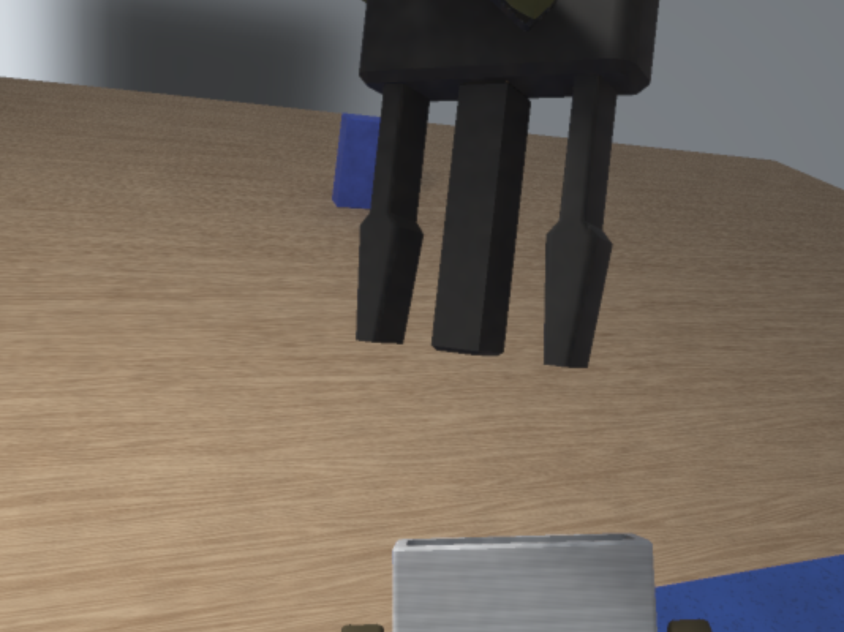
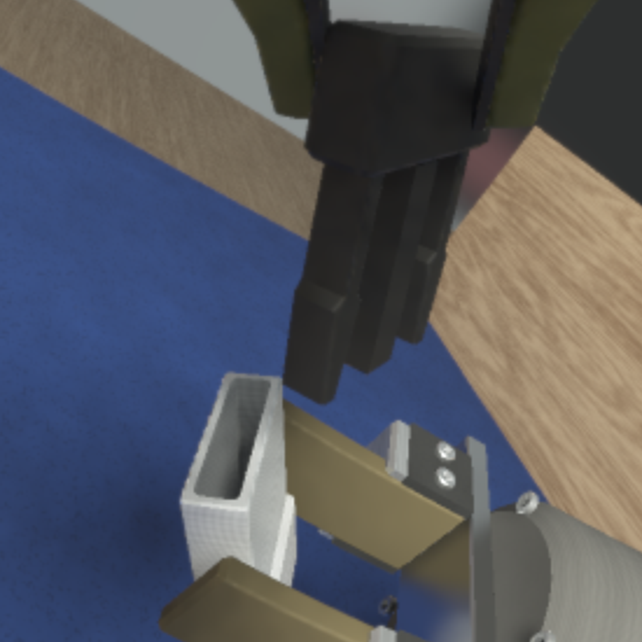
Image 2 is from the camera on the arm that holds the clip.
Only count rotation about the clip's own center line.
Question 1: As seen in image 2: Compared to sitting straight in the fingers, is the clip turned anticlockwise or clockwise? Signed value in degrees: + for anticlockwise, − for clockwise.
-29
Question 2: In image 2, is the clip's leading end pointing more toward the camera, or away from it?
Away
